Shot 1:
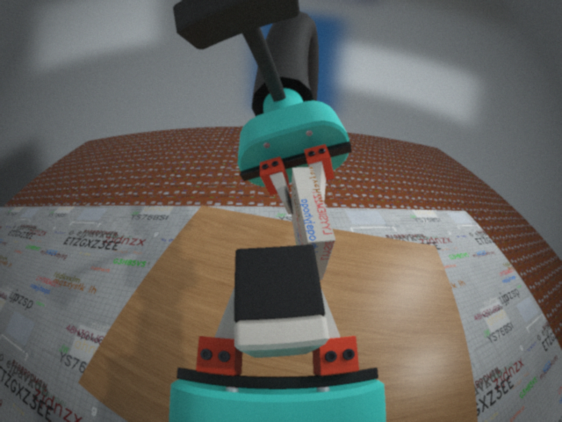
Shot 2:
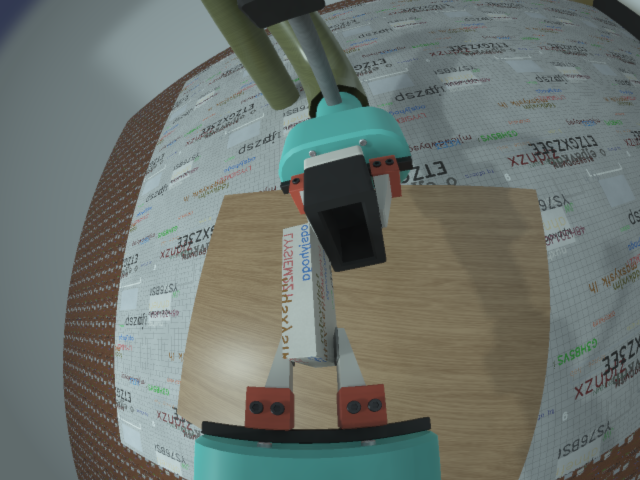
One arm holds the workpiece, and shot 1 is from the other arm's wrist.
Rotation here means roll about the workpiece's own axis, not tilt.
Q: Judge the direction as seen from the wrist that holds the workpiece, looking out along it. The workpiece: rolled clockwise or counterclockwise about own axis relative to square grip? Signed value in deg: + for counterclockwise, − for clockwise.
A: 17
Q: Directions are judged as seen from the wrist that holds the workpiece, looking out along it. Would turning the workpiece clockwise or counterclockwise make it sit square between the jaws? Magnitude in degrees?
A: clockwise, 17°
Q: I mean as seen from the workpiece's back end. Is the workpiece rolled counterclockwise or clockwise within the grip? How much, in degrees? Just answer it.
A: counterclockwise, 17°
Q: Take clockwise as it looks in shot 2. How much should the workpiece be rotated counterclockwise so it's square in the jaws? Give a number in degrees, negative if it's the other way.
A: -17
